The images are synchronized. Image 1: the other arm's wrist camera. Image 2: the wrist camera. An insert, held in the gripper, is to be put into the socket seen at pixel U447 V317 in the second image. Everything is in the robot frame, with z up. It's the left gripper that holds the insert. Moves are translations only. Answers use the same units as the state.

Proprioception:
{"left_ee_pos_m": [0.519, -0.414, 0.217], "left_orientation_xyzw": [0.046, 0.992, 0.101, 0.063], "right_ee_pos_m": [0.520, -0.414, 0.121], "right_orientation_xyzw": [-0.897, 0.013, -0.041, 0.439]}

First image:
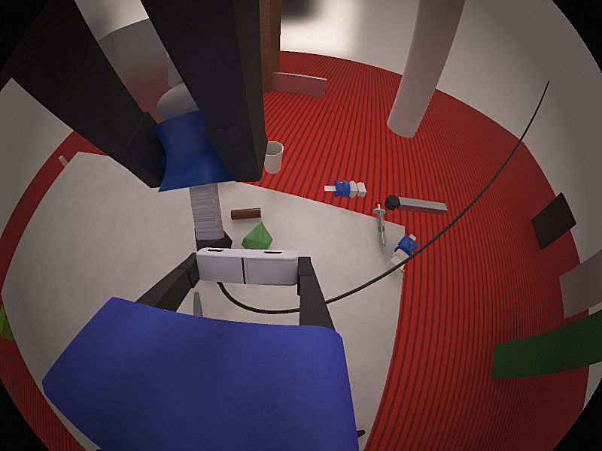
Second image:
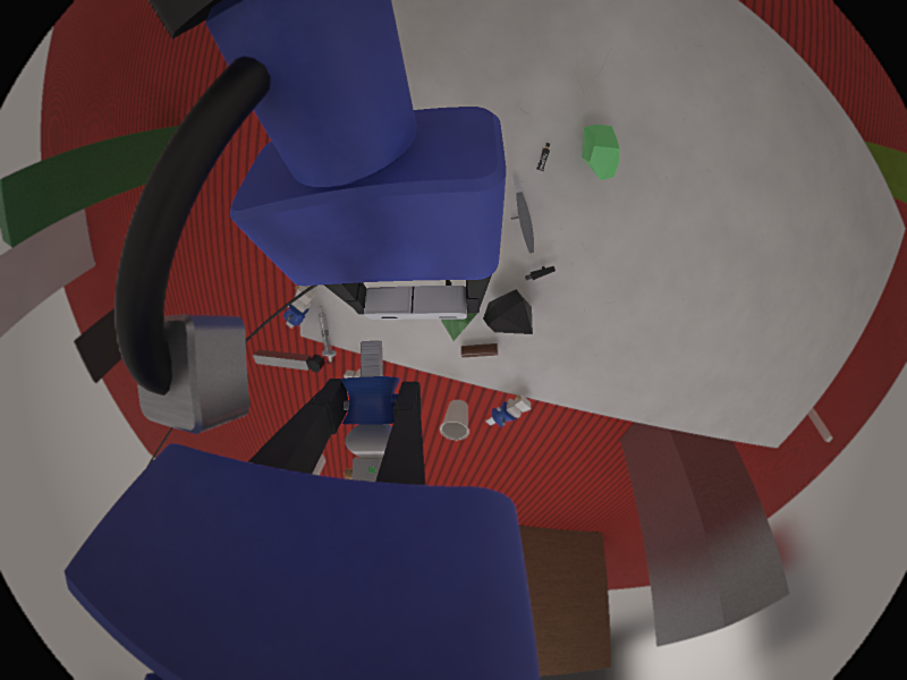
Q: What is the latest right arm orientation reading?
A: [-0.897, 0.013, -0.041, 0.439]
